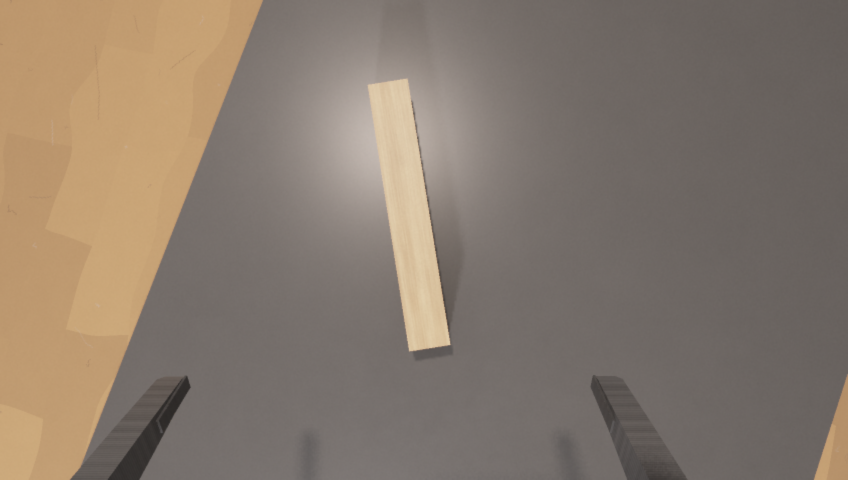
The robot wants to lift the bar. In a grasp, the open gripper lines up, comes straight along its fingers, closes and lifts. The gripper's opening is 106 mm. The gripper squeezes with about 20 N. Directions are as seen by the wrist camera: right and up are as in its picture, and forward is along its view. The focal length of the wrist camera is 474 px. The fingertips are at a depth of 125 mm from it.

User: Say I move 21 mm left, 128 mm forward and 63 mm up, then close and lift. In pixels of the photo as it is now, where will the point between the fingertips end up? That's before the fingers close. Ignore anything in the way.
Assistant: [367, 191]

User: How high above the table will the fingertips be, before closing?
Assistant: 8 mm

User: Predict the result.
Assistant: It's held firmly, and lifts cleanly.

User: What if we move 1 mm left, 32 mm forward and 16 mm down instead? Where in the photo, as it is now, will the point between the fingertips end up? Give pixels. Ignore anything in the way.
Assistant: [394, 401]
